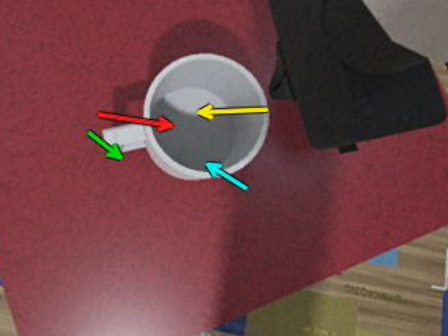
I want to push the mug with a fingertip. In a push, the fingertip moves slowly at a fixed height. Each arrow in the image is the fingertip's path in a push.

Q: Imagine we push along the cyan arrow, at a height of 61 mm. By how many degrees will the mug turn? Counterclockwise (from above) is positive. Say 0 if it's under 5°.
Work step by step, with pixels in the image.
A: The push goes from (245, 188) to (208, 164).
In the image, it goes mostly left.
The center of mass is at (188, 126). Projected to the push's height, it's at (191, 123).
The push's line passes below the center of mass.
Pushing left, below the center of mass, turns it clockwise.
Answer: -16
